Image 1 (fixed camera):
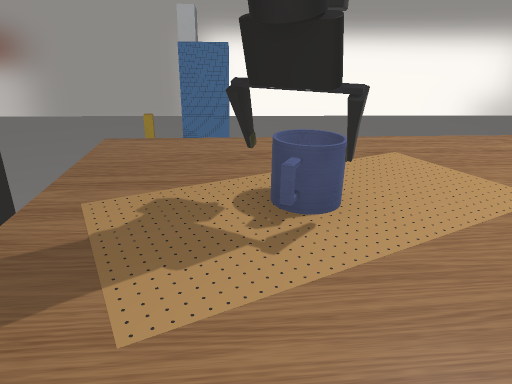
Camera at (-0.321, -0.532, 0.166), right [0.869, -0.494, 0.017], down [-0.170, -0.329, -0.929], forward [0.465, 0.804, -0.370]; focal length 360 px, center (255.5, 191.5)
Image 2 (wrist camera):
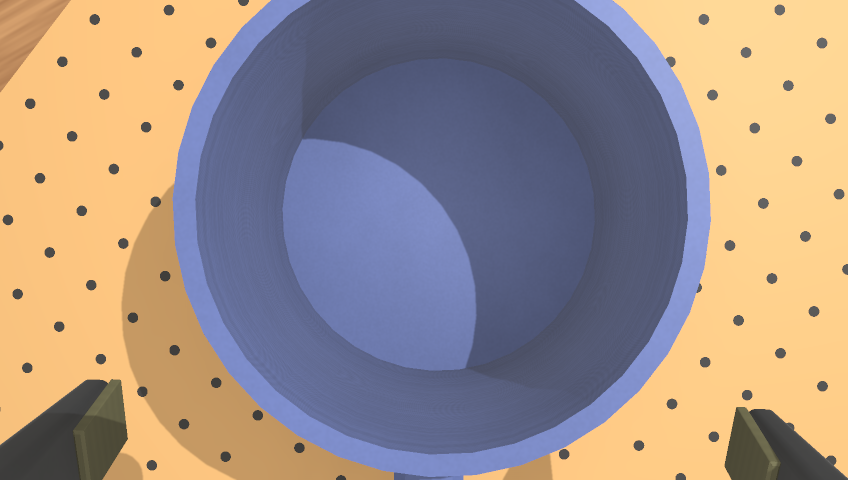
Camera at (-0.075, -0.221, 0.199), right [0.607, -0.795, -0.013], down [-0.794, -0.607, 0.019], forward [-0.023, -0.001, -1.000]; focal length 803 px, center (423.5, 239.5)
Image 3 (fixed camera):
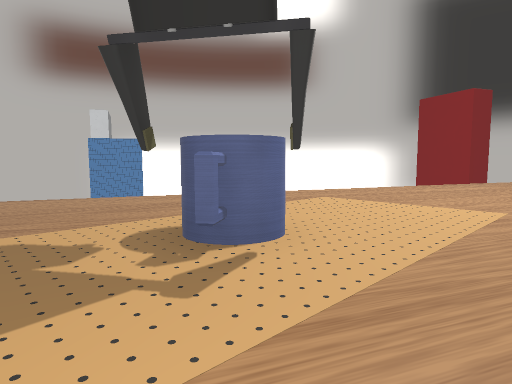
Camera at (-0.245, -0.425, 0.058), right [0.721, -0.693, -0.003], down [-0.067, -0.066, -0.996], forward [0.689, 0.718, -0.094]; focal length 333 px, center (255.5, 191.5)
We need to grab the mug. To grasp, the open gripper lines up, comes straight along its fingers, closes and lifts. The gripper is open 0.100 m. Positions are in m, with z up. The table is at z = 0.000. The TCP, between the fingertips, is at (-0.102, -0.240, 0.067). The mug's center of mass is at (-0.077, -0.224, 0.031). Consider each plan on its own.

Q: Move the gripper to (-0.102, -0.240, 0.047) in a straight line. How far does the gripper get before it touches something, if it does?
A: All the way

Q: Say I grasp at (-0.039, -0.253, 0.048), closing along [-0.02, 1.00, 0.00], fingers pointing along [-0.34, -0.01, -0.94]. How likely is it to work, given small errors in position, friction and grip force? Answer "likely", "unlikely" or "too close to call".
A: unlikely

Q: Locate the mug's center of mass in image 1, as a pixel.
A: (305, 176)
